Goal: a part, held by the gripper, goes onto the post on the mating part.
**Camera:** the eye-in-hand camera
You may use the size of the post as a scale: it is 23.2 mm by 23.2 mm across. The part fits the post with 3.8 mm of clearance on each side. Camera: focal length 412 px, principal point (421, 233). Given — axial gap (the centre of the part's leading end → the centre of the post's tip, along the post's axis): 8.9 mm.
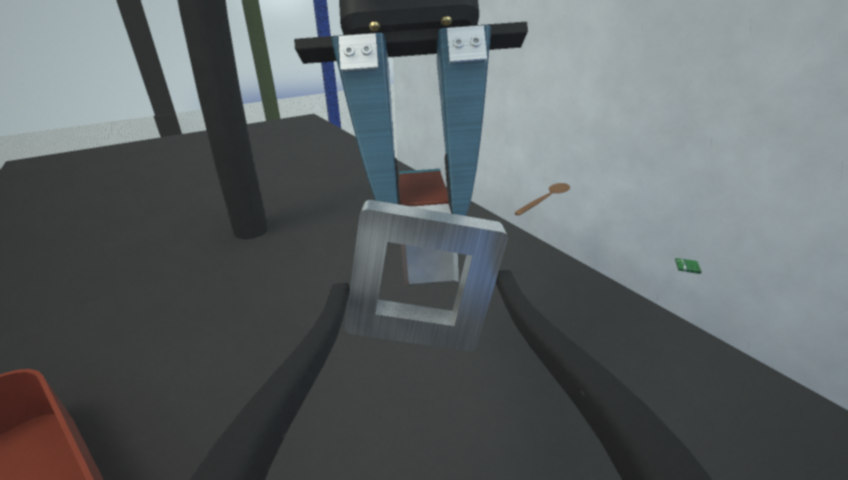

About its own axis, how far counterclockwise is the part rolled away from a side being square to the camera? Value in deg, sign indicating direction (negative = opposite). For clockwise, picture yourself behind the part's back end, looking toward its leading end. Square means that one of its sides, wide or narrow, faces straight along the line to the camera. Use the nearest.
-11
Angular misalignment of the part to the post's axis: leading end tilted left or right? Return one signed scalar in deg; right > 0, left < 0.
2
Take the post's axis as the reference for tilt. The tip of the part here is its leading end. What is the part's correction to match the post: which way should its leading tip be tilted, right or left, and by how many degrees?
Left, 2 degrees
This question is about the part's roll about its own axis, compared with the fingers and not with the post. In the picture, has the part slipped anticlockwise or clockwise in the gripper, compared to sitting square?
clockwise
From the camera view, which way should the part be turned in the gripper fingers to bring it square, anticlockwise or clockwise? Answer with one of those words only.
anticlockwise
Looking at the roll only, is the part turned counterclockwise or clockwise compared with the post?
clockwise
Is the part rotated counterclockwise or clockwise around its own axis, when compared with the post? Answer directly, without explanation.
clockwise
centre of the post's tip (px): (430, 261)
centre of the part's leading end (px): (422, 272)
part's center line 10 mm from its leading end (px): (422, 285)
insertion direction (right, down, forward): [-0.04, -0.38, 0.92]
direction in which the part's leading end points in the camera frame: [0.00, -0.39, 0.92]
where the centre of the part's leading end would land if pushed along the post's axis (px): (421, 262)
